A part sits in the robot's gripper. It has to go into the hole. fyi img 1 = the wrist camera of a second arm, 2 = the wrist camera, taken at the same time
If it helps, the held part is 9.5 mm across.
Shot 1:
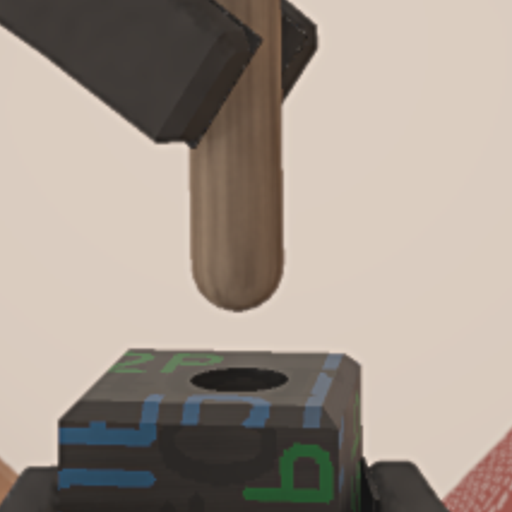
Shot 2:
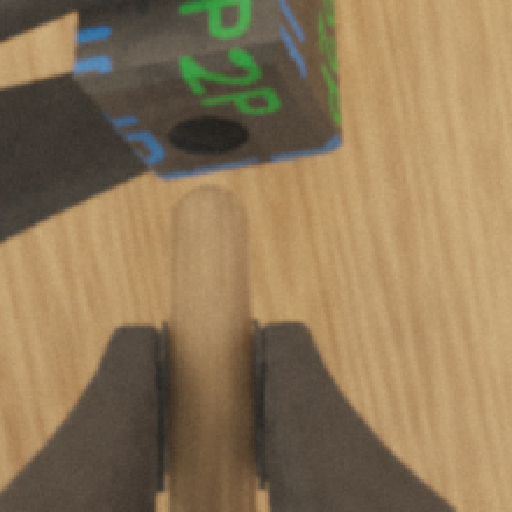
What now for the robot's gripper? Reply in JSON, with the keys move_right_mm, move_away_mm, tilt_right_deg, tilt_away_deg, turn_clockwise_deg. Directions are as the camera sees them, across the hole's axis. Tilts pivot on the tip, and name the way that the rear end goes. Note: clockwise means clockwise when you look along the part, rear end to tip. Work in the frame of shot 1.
{"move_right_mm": 0.0, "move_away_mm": 0.0, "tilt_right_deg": 0, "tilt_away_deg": 0, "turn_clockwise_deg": 0}
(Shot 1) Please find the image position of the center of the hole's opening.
[239, 379]
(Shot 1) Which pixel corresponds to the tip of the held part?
[238, 310]
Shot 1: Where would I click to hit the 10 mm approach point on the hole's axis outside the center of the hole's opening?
[237, 282]
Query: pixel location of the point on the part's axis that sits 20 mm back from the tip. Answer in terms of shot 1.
[235, 113]
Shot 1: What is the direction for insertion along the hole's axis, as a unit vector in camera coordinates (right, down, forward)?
[0.02, 1.00, 0.04]
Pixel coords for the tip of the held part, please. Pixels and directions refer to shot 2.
[209, 189]
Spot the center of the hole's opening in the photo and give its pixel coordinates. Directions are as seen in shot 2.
[208, 136]
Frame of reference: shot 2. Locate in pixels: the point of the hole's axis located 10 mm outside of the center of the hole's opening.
[209, 212]
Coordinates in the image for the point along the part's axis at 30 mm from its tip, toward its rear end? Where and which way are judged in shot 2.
[211, 444]
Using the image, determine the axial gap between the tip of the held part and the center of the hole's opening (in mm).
7.1 mm
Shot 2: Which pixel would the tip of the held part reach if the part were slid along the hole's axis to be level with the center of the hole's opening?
[208, 136]
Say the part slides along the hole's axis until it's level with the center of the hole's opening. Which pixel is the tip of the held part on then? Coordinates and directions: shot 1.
[239, 379]
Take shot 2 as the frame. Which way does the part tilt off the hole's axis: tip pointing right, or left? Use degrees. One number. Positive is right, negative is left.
0
